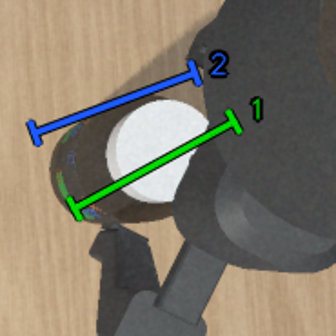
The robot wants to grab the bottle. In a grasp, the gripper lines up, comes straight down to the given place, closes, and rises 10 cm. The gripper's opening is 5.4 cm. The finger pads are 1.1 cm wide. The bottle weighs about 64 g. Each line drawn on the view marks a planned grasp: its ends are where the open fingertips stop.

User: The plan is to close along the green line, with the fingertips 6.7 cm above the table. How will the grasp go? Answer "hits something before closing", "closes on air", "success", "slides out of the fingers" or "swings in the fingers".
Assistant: success
